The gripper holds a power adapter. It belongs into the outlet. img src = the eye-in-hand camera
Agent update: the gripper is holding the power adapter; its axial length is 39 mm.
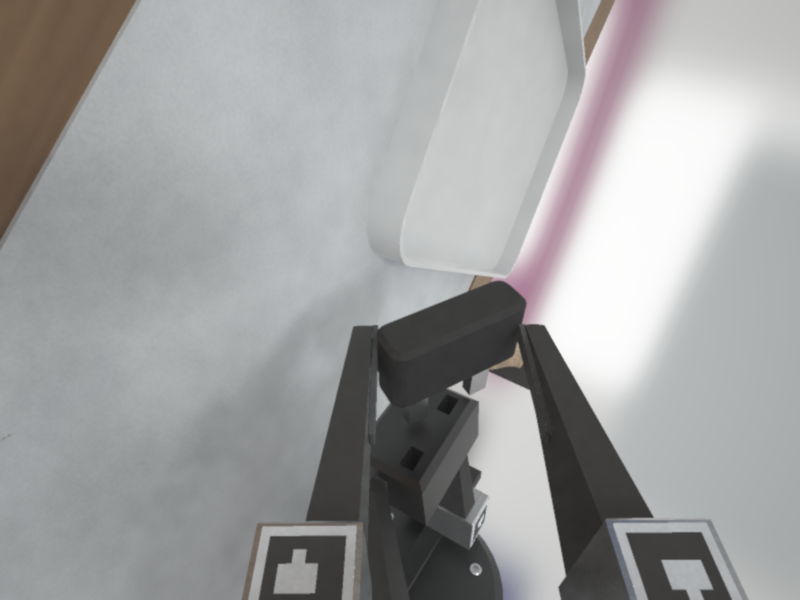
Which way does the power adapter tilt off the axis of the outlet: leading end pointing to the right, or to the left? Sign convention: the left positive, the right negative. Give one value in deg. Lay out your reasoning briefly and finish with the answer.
Leading end at (444, 402)
30 mm back along its center line: (451, 337)
If it were straight, that would be at (441, 333)
The difference has a component of 9.9 px to the right
At about 3.68 px/mm, that's 9.9 / 3.68 = 2.7 mm
Its back end leans asin(2.7 / 30) = 5° that way, so its leading end points to the left
Answer: 5
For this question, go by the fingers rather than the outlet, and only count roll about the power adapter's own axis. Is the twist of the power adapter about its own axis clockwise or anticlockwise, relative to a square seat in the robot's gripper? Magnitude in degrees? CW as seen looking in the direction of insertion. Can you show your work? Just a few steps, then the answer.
Across its leading end, its midline runs from (405, 421) to (481, 384)
Square in the fingers, that would run from (399, 402) to (489, 401)
So it's rolled about 29° anticlockwise
Answer: Anticlockwise, 29 degrees
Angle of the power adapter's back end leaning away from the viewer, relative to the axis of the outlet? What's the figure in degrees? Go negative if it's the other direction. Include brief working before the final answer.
Leading end at (444, 402)
30 mm back along its center line: (451, 337)
If it were straight, that would be at (441, 333)
The difference has a component of 4.4 px toward the viewer
At about 2.58 px/mm, that's 4.4 / 2.58 = 1.7 mm
Its back end leans asin(1.7 / 30) = 3° that way, so its leading end points away from the viewer
Answer: -3
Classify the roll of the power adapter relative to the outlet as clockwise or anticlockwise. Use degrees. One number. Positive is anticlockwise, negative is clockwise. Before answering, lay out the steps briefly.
Across its leading end, its midline runs from (405, 421) to (481, 384)
Matched to the outlet, that would run from (422, 436) to (465, 372)
So it's rolled about 28° clockwise
Answer: -28
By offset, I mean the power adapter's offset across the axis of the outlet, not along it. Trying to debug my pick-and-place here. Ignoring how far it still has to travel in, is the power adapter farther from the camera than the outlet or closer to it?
Farther
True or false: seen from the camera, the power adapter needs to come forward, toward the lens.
True
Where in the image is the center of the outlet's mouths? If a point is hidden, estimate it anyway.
(430, 430)
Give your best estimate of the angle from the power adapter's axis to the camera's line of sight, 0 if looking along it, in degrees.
35 degrees
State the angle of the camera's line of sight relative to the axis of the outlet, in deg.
35 degrees
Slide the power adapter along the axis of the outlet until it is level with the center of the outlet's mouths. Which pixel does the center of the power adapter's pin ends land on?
(445, 407)
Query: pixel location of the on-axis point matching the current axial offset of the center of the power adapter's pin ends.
(430, 425)
